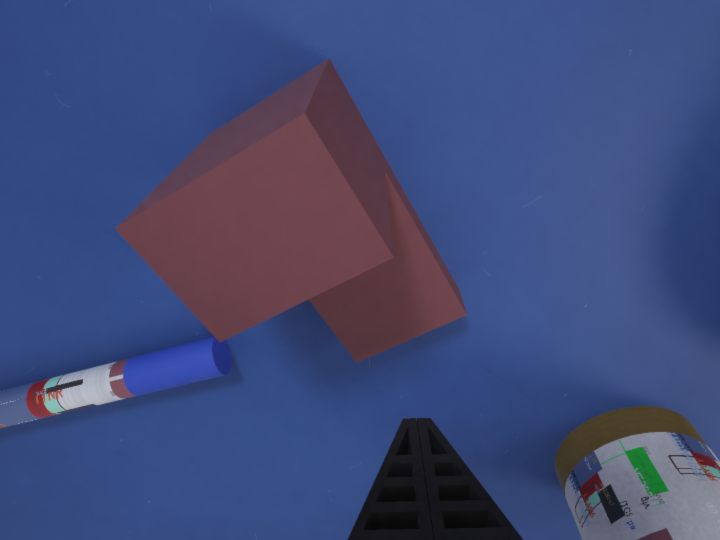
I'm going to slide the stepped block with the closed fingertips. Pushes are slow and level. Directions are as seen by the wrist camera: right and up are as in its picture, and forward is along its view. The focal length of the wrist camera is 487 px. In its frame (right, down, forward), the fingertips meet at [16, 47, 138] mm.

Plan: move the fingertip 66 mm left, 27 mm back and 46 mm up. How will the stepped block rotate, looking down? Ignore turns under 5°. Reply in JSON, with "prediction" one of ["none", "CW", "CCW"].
{"prediction": "CW"}

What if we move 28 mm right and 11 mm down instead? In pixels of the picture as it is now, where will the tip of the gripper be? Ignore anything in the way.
[516, 477]

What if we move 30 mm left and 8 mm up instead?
[309, 410]
